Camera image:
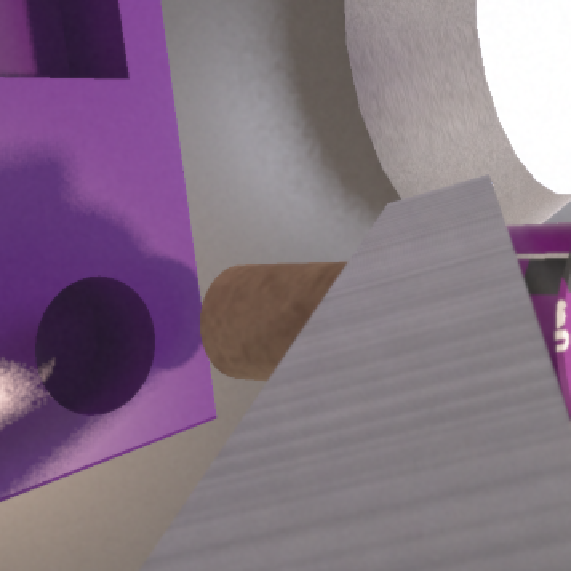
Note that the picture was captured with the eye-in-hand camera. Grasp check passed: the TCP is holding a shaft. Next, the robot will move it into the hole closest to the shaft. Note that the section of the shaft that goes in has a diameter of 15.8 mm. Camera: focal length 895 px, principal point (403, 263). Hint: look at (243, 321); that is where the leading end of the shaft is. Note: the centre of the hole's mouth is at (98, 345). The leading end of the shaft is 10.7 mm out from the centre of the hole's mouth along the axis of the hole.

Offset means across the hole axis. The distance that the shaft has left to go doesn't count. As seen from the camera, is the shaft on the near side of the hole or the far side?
far
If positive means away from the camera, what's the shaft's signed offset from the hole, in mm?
+15 mm
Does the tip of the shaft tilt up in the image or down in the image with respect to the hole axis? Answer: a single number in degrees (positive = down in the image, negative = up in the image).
-0.3
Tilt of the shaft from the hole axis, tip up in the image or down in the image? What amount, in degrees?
0.3° up
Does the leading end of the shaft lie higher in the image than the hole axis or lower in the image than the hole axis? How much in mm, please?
4 mm higher
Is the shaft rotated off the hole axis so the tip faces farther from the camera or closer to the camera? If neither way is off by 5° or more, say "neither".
neither
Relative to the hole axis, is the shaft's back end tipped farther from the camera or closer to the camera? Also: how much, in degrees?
0.5° farther
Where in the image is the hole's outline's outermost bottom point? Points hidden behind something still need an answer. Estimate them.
(94, 415)
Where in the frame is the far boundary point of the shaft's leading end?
(282, 323)
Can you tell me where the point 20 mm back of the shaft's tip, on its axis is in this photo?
(356, 324)
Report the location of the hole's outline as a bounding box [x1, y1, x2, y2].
[35, 276, 155, 415]
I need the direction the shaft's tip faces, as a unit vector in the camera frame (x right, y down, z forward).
[-0.81, 0.02, 0.58]
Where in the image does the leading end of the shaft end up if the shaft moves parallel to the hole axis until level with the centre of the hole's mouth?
(191, 320)
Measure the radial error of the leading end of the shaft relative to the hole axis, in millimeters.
16
